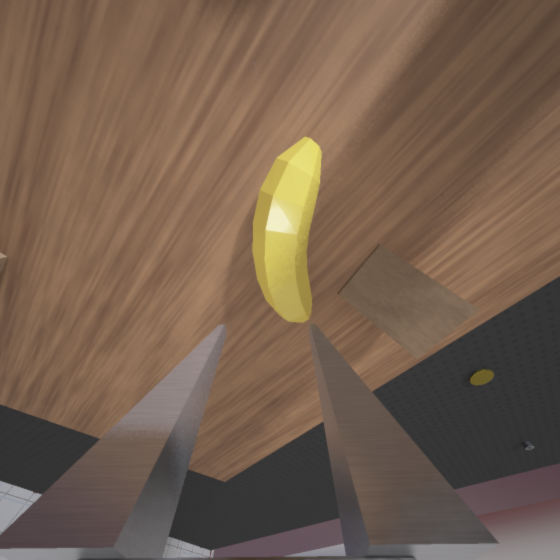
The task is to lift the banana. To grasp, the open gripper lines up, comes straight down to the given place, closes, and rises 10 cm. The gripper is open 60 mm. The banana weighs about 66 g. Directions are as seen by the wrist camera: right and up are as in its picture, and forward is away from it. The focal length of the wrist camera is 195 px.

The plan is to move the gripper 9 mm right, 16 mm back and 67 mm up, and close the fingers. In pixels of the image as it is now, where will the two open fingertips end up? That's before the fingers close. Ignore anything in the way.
[233, 230] and [327, 228]

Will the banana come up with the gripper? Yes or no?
Yes

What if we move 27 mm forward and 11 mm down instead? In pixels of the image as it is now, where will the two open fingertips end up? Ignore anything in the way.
[234, 333] and [304, 332]

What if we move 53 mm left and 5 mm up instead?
[152, 321] and [235, 320]

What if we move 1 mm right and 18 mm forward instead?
[232, 323] and [306, 322]

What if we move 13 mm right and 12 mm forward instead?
[246, 324] and [323, 323]
